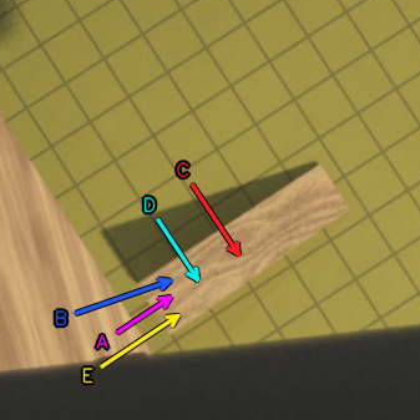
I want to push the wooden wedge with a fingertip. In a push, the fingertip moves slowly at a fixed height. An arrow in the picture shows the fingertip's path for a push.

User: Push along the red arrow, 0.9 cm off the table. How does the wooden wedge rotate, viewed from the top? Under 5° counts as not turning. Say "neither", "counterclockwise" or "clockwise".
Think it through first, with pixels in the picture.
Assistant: The push goes from [192, 185] to [238, 254].
In the picture, it goes mostly down.
The center of mass is at [226, 259].
The push's line passes right of the center of mass.
Pushing down, right of the center of mass, turns it clockwise.
Answer: clockwise
